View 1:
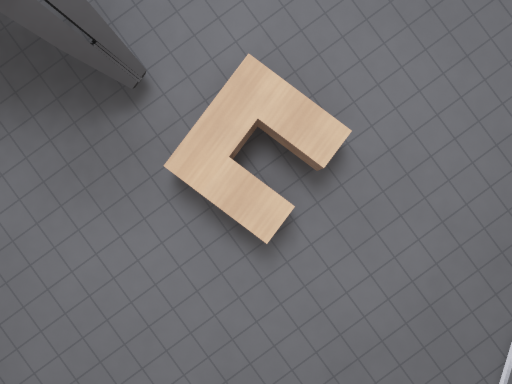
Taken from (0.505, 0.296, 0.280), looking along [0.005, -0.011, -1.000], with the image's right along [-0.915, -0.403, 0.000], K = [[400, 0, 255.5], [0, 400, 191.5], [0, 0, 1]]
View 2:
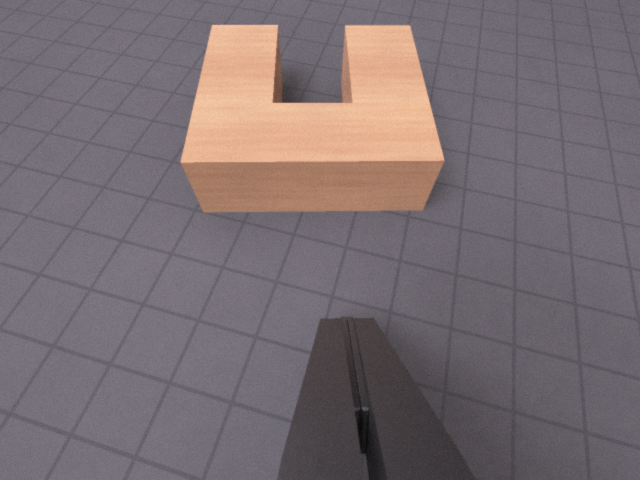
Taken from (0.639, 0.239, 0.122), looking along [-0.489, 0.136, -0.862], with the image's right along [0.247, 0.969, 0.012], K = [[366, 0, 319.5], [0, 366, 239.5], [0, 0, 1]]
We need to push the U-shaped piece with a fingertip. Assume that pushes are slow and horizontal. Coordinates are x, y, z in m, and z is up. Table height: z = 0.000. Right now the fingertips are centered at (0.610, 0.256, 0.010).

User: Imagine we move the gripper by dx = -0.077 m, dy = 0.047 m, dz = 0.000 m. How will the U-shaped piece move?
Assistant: It slides, and turns counterclockwise by about 30° (seen from above).

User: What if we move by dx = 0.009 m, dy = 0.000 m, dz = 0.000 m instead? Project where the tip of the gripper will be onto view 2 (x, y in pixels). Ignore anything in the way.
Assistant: (354, 363)

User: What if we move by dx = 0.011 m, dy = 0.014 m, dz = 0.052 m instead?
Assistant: (462, 293)
